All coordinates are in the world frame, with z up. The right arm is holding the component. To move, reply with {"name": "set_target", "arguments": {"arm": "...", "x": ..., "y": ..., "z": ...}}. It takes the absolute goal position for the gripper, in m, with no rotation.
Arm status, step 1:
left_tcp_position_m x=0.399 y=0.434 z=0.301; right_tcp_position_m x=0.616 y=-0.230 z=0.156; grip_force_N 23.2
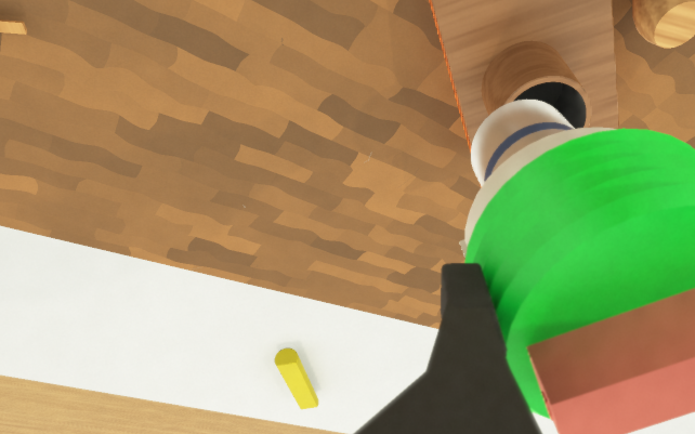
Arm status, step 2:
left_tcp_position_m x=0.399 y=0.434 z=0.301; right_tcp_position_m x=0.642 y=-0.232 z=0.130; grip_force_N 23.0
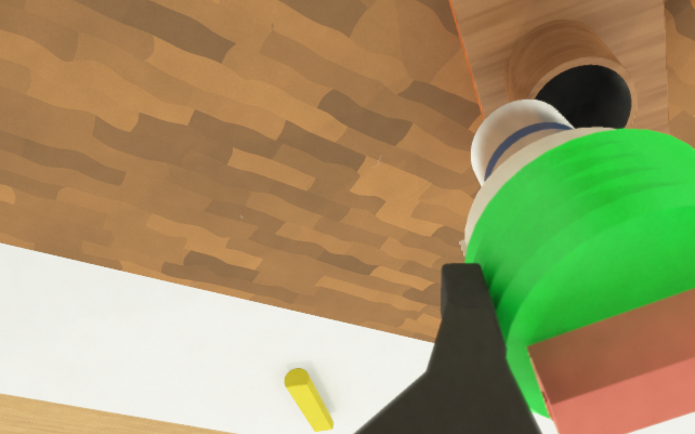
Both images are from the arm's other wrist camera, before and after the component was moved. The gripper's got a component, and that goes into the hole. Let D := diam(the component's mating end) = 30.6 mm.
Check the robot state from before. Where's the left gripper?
x=0.399 y=0.434 z=0.301
